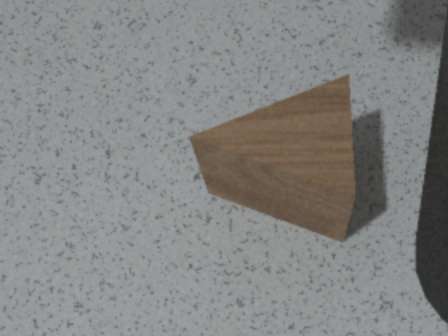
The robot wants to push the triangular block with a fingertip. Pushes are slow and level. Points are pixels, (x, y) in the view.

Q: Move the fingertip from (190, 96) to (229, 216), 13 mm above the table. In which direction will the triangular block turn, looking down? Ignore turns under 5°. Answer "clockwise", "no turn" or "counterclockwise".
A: counterclockwise

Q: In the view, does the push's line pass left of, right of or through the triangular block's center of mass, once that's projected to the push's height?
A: Left of it

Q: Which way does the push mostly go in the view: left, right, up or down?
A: down
